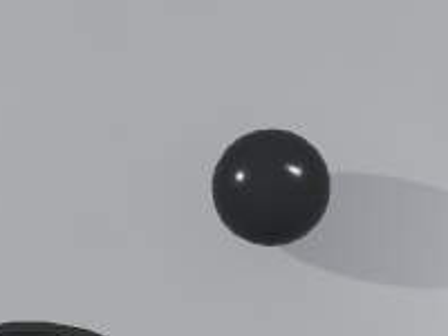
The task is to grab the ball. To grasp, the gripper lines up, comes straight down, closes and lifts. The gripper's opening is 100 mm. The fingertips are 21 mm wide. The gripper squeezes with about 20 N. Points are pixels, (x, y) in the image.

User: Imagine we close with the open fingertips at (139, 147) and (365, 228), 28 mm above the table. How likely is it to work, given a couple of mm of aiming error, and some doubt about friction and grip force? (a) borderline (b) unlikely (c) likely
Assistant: c
